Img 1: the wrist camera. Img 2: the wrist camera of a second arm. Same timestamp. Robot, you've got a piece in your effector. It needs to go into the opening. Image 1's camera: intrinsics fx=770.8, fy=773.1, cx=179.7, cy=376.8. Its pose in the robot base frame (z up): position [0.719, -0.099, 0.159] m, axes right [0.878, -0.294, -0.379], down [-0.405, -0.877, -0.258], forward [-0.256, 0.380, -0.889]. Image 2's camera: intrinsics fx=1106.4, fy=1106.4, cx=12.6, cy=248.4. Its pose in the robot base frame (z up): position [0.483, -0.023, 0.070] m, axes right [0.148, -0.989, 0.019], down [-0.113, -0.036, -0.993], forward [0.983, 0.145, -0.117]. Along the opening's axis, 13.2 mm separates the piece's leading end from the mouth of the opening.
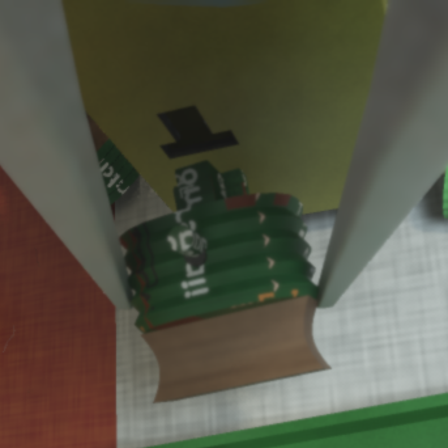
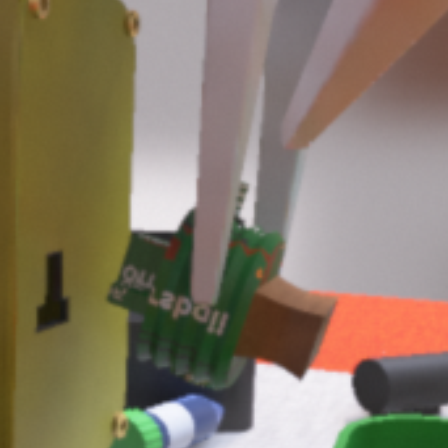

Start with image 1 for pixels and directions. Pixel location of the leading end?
(201,173)
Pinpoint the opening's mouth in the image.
(190,131)
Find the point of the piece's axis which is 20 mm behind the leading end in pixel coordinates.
(222,279)
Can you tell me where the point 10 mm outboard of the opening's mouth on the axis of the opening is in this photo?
(189,177)
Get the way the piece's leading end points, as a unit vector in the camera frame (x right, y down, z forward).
[-0.19, -0.98, 0.06]
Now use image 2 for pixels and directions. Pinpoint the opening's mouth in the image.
(54,289)
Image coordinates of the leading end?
(125,265)
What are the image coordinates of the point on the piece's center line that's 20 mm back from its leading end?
(221,300)
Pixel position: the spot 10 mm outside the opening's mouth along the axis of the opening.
(100,294)
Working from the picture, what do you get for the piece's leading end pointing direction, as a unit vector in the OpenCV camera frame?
[-0.89, -0.33, 0.32]
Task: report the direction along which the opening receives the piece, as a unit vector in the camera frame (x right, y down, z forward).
[-0.88, -0.07, 0.46]
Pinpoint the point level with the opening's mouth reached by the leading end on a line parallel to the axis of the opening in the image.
(64,260)
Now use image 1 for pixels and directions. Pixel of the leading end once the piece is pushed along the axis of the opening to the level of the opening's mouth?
(201,110)
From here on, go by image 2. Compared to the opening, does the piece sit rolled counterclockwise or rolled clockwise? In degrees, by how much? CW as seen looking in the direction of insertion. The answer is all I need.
3° clockwise
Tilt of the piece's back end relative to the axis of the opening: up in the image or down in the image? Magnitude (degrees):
15° down
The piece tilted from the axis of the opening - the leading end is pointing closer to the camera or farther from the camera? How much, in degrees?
9° closer
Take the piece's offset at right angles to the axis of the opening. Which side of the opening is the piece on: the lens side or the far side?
the far side
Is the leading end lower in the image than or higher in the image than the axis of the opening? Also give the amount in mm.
6 mm higher
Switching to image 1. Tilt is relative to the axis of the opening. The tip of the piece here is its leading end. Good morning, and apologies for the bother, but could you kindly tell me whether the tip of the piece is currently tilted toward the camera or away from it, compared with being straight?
Toward
